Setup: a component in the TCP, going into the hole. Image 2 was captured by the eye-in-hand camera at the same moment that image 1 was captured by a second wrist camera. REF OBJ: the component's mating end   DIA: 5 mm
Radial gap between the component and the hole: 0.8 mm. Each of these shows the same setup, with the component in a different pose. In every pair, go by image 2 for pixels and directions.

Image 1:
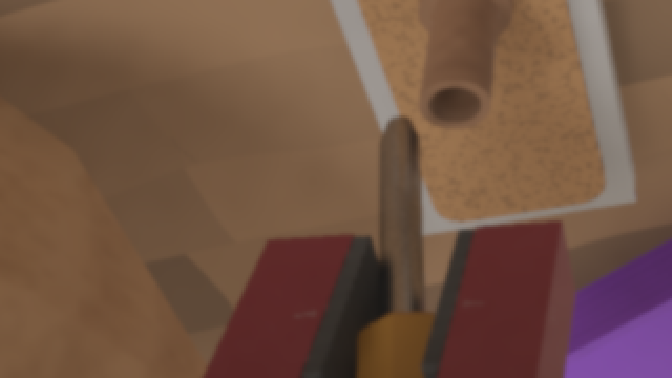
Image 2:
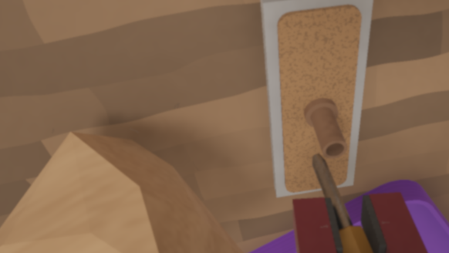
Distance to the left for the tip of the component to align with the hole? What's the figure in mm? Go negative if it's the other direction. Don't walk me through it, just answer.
-7.0
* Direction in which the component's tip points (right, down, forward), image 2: [-0.25, -0.65, 0.71]

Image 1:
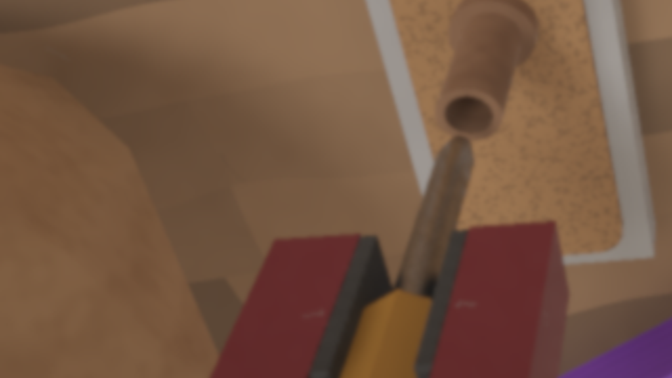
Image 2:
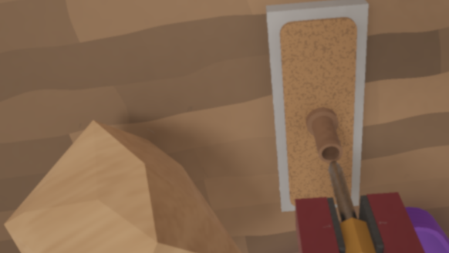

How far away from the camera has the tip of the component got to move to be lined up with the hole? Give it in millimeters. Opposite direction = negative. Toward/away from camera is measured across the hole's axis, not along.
0.0

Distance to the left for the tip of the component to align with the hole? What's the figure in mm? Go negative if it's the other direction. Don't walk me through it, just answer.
0.0
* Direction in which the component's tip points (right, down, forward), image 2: [-0.03, -0.45, 0.89]
